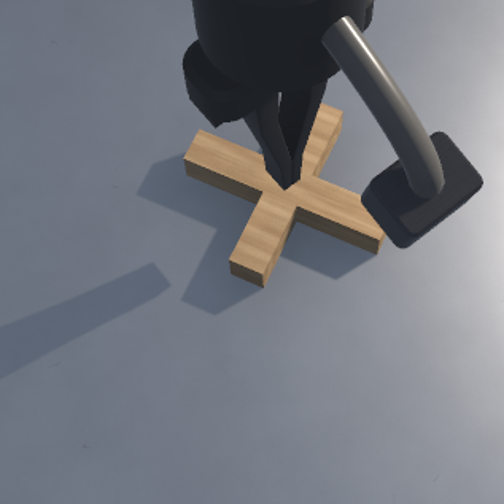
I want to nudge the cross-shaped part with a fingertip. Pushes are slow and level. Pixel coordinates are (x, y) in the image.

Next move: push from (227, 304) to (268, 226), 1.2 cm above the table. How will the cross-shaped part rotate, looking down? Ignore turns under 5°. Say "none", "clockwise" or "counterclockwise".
none
